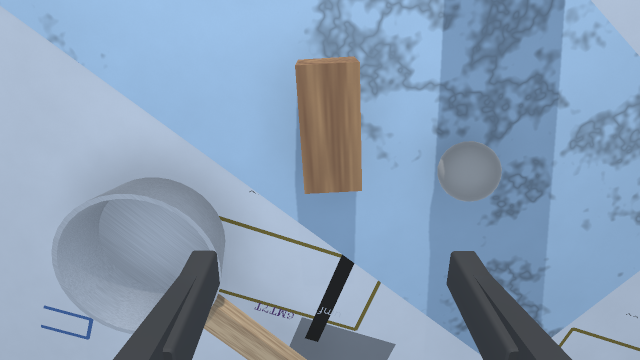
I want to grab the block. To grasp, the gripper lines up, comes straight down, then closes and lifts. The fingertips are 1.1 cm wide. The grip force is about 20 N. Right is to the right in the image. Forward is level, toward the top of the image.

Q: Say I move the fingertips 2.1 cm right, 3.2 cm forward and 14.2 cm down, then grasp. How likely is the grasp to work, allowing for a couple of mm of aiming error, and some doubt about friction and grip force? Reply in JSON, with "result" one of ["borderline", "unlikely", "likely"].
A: {"result": "borderline"}
